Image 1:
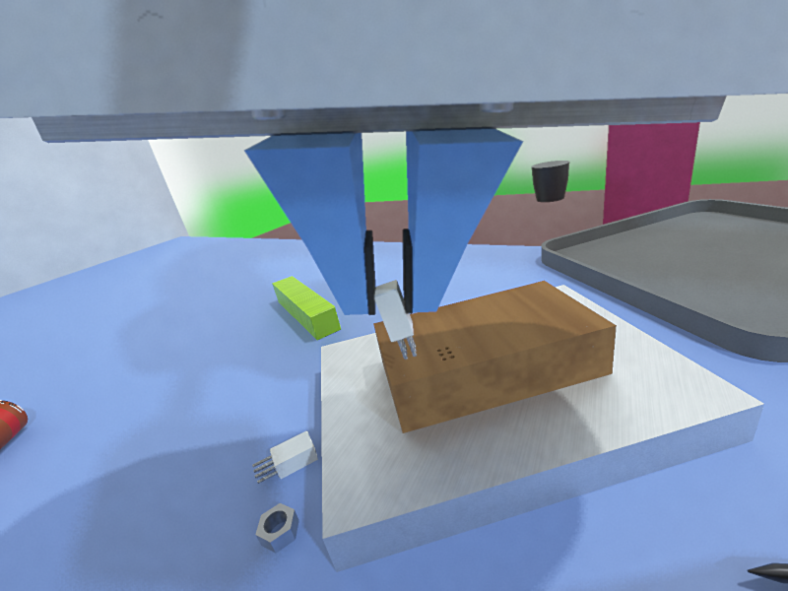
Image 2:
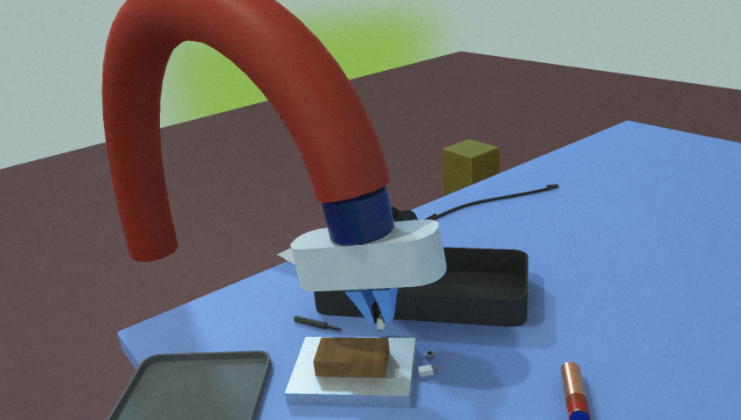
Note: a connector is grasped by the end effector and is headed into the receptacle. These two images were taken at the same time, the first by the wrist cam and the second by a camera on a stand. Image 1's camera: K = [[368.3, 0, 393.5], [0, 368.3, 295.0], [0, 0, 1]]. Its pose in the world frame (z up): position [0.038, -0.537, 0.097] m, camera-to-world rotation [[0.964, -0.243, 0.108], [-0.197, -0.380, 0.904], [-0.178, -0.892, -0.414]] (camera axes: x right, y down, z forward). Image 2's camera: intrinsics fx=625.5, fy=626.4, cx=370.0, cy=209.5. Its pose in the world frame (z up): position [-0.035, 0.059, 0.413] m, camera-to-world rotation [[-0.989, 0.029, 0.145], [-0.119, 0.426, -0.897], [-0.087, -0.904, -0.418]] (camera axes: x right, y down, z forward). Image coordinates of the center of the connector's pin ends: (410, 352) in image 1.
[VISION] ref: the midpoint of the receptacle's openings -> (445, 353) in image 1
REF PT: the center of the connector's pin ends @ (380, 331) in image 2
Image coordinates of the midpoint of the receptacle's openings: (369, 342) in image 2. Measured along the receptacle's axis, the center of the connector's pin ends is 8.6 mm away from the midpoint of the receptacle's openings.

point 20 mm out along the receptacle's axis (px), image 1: (436, 294)
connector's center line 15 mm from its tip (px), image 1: (391, 304)
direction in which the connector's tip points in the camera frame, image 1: [0.33, 0.89, 0.30]
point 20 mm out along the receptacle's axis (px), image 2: (367, 326)
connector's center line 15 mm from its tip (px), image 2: (381, 320)
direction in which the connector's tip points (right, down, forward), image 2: [-0.03, 0.83, 0.55]
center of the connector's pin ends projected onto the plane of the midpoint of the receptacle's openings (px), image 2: (381, 338)
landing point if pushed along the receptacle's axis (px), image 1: (415, 377)
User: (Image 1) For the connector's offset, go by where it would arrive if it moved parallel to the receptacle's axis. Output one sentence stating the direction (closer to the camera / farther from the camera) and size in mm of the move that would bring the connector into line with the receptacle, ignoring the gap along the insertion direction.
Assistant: Move it 9.7 mm farther from the camera.
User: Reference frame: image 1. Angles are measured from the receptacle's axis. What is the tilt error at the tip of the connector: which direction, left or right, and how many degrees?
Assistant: Right, 9.3°
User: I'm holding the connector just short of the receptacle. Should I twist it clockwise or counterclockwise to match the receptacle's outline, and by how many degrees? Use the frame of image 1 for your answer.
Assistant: Counterclockwise, 9.7 degrees.
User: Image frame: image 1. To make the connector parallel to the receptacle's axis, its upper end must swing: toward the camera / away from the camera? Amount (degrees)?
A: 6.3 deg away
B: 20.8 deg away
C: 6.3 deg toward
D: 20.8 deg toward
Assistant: C
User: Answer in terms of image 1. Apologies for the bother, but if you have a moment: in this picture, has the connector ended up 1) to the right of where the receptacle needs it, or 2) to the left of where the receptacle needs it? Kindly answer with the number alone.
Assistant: 2
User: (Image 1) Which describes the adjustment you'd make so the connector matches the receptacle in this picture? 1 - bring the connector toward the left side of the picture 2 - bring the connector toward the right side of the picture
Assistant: 2
